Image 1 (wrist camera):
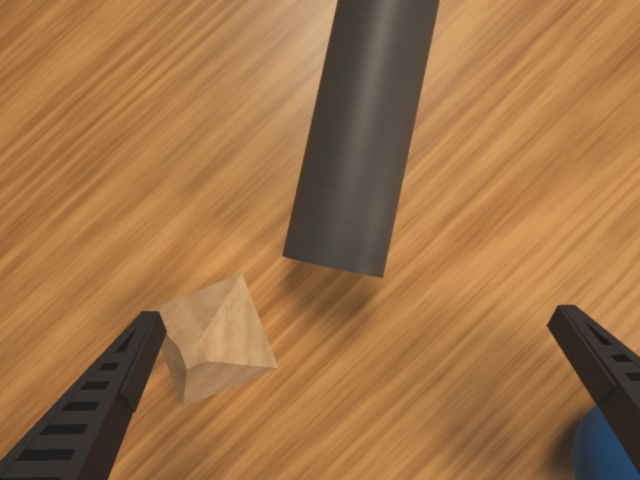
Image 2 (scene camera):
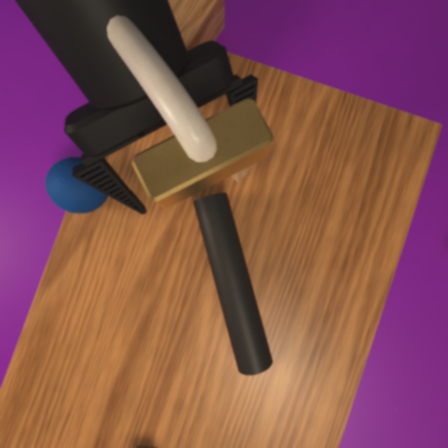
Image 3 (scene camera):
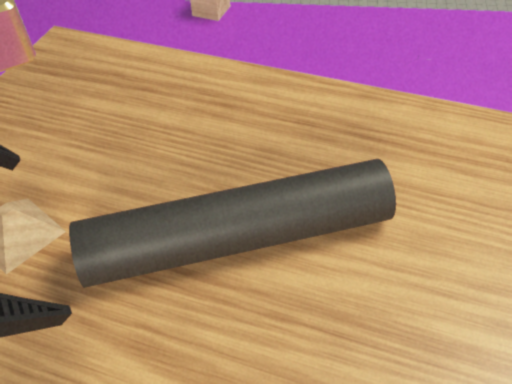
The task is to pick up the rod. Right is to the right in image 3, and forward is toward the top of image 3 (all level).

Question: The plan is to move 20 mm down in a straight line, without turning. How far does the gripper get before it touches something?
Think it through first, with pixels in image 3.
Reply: Path of the gripper's tip: (37, 230) to (49, 254)
Height above the table: 52 mm to 32 mm
Nothing is in the way.
Answer: All the way
